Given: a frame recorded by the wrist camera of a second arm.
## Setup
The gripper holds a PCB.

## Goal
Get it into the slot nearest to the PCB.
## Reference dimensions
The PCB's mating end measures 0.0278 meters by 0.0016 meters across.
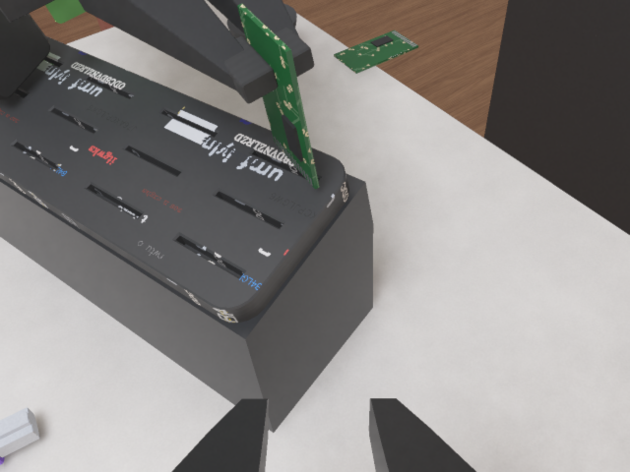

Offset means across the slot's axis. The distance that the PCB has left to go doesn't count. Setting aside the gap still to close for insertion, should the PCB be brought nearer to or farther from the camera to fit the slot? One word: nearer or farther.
farther
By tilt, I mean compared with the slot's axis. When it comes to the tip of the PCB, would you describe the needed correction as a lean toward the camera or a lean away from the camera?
Away
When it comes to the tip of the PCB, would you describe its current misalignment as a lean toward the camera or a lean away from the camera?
Toward
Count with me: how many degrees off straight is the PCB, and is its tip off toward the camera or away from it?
3 degrees, toward the camera.
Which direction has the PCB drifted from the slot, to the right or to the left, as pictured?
It has drifted to the right.
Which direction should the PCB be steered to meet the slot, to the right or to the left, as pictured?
It should be steered to the left.
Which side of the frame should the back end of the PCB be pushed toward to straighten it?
Left
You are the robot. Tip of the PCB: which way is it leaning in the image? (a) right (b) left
b
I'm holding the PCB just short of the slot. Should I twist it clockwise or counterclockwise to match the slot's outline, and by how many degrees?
Counterclockwise, 23 degrees.
